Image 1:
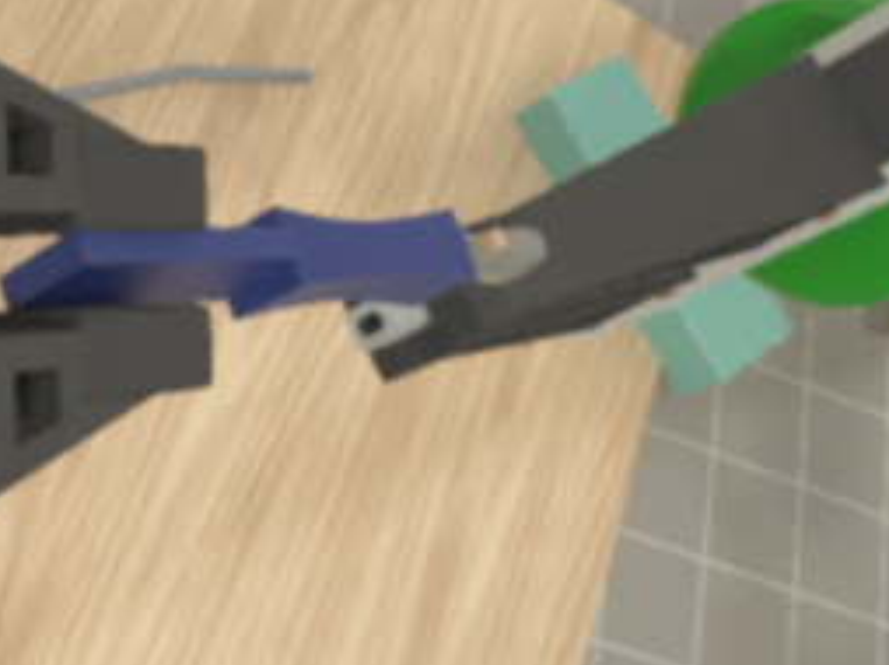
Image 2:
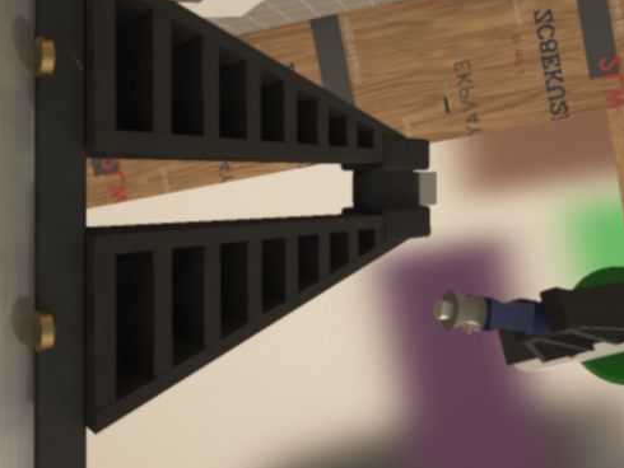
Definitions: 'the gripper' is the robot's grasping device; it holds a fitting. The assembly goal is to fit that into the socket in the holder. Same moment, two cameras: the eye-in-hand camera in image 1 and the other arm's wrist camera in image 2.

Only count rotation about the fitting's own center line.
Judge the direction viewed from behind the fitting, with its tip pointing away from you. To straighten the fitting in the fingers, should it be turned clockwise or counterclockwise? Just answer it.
clockwise
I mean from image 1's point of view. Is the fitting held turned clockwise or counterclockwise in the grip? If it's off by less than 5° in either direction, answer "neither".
counterclockwise
